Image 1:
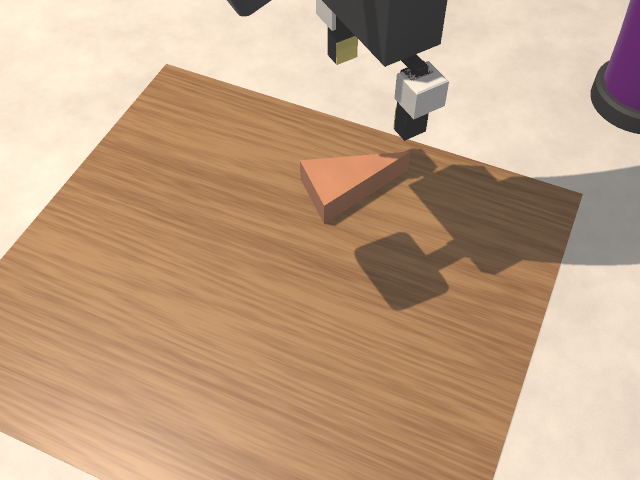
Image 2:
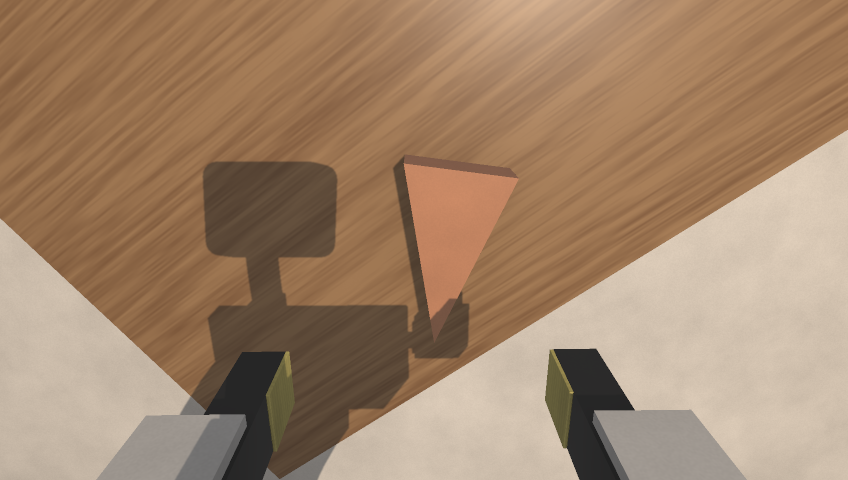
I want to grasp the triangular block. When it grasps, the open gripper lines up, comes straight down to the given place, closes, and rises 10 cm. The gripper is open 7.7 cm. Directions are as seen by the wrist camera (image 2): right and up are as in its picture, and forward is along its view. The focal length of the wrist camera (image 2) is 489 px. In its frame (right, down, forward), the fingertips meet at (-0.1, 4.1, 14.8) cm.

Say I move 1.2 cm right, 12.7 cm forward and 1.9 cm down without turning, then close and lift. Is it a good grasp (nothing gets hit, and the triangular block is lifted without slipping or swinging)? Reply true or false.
false

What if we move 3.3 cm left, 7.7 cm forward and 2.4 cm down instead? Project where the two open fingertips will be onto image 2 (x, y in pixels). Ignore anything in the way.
(265, 382) and (433, 380)

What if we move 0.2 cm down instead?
(292, 385) and (547, 383)

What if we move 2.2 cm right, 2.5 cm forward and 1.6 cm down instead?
(374, 403) and (592, 400)

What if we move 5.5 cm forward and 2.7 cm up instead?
(328, 275) and (513, 273)
